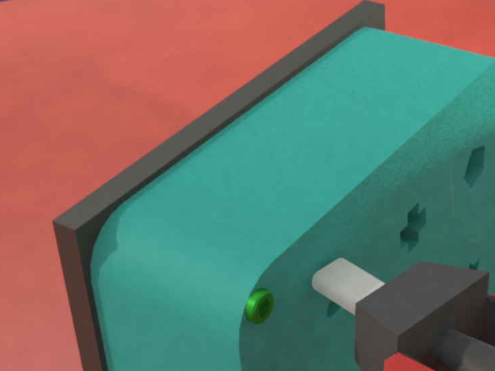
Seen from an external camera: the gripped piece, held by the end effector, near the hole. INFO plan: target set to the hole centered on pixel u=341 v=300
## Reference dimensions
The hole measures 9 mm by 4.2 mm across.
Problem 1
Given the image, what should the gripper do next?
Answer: Tilt the gripped piece's back end 9° toward the top of the picture and 7° away from the viewer, pivoting on its tip. Move the gripped piece 4 mm toward the bottom of the picture and 11 mm away from the viewer. Then slide it straight in.
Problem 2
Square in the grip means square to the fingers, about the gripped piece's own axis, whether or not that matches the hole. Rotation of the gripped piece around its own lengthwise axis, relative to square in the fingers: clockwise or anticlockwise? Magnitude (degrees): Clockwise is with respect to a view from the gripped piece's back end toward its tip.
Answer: Anticlockwise, 5°
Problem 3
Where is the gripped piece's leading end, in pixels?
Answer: [327, 272]
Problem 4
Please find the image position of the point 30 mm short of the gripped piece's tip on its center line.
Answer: [455, 352]
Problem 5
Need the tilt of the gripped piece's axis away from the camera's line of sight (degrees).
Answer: 56°
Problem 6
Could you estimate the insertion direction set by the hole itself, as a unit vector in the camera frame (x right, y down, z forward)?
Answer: [-0.80, -0.26, 0.54]
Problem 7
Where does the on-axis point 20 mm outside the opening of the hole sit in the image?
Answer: [433, 337]
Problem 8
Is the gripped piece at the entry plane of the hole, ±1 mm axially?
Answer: Yes
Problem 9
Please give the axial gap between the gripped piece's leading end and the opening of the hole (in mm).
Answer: 1 mm
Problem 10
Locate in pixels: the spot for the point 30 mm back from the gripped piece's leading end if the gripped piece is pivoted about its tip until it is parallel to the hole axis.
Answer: [474, 330]
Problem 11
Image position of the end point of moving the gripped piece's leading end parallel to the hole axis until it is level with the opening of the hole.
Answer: [323, 271]
